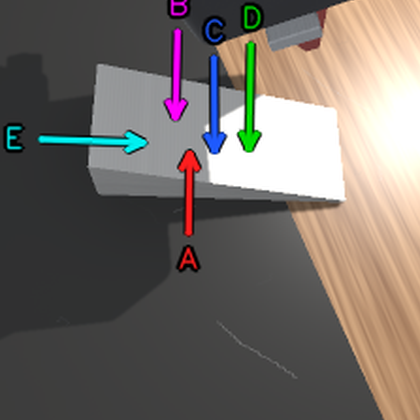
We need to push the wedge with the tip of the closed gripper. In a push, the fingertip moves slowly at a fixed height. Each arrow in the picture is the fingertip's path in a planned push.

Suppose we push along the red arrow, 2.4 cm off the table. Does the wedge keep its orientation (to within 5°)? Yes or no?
Yes
